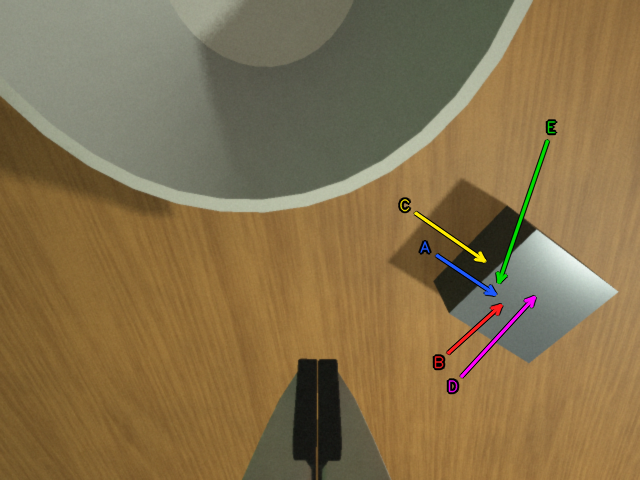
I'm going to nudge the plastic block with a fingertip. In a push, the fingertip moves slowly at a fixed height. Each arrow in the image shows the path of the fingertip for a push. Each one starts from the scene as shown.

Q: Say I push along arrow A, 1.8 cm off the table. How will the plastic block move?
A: It slides, and turns counterclockwise by about 15° (seen from above).

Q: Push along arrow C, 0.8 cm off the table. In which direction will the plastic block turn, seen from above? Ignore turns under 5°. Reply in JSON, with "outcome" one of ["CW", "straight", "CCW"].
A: {"outcome": "straight"}
